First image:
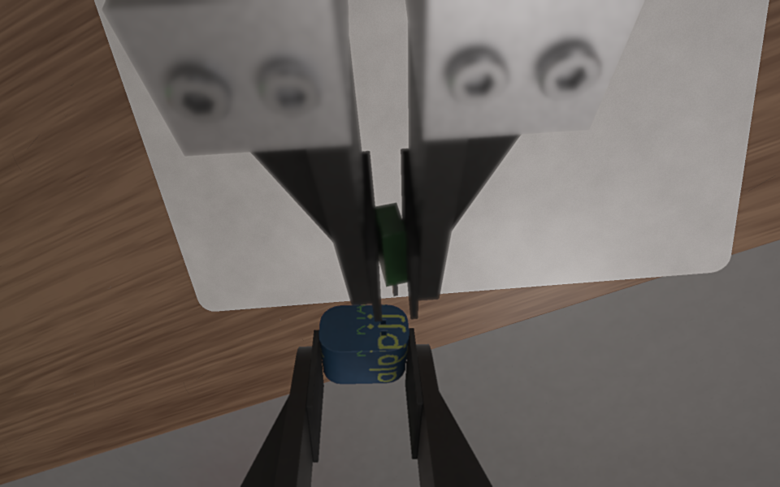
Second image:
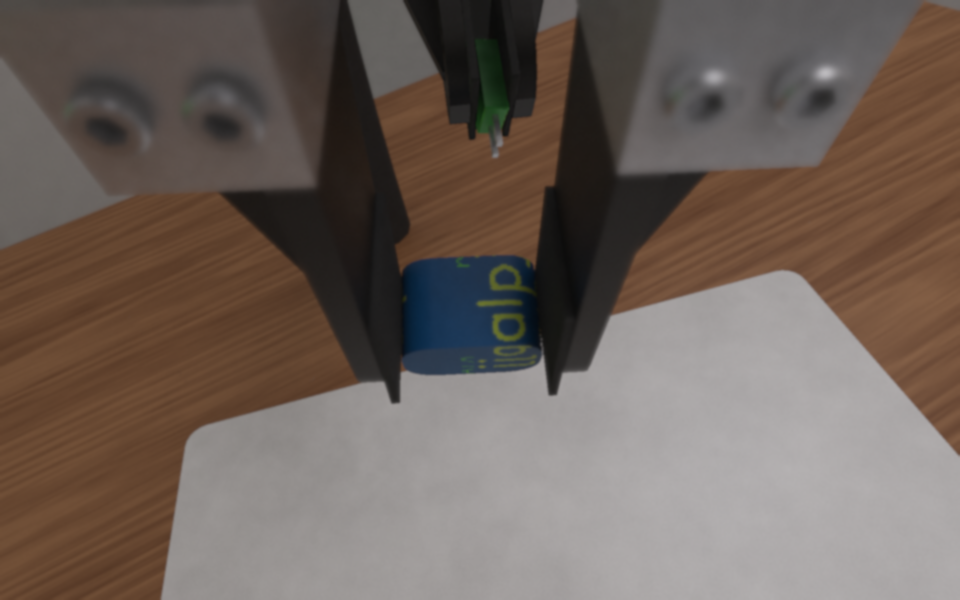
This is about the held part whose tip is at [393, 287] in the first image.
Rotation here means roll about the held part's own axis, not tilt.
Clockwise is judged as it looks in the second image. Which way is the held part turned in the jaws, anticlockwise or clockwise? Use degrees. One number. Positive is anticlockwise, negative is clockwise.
-10
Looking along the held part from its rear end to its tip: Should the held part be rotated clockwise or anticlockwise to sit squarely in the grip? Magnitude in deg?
10 degrees clockwise
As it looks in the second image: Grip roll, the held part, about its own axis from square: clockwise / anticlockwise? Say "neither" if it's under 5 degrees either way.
Clockwise
